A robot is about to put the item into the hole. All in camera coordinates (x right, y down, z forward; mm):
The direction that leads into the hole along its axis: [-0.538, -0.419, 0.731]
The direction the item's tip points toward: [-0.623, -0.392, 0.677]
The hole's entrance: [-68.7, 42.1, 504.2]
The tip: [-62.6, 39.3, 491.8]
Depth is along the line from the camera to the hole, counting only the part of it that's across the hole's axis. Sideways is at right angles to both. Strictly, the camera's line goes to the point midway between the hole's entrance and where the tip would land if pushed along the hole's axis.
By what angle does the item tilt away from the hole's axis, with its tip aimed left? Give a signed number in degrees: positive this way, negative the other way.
5
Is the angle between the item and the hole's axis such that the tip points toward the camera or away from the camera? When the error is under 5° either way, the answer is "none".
none
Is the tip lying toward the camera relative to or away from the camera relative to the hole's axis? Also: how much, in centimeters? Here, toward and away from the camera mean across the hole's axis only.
0.73 cm toward
